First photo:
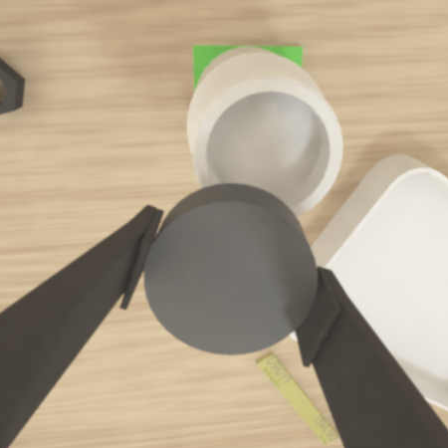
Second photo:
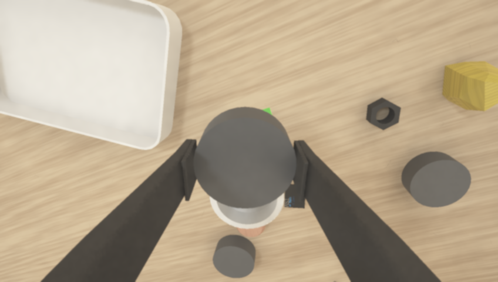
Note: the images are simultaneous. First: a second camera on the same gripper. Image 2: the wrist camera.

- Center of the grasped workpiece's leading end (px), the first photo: (231,256)
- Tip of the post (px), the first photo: (268,156)
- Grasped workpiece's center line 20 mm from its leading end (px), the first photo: (230,283)
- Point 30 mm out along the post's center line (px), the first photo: (280,186)
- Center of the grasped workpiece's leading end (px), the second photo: (245,150)
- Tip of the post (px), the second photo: (246,199)
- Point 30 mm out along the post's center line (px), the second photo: (243,229)
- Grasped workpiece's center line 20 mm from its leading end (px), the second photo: (245,166)
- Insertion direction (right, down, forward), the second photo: [0.04, -0.33, 0.94]
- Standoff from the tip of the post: 5 mm
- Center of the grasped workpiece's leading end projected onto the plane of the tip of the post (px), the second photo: (245,147)
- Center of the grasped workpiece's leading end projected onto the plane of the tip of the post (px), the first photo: (230,250)

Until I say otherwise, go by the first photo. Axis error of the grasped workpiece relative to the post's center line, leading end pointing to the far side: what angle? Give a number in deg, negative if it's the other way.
4

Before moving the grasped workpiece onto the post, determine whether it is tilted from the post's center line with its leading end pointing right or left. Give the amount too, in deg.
Right, 1 degree

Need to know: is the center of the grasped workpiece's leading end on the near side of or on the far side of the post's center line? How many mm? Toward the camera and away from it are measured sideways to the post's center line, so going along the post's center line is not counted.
Far side, 32 mm

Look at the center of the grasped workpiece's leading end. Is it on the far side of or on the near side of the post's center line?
Far side

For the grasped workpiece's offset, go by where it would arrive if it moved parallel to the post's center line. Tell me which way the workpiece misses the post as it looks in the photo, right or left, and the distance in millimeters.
Left, 19 millimeters

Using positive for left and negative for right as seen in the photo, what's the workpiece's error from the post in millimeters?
+19 mm
